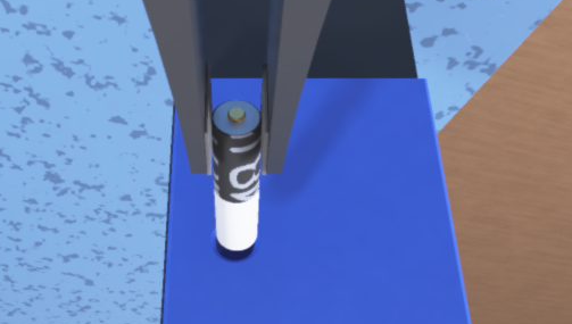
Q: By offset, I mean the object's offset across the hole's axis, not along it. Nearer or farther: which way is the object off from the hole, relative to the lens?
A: Nearer
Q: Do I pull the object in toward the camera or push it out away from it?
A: Push it out away from the camera, 2.5 mm.
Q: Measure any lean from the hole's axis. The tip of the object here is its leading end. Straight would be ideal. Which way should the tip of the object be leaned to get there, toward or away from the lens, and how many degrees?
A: Away from the lens, 3.1°
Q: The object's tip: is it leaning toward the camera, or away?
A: toward
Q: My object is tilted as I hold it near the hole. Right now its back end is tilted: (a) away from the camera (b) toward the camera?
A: a
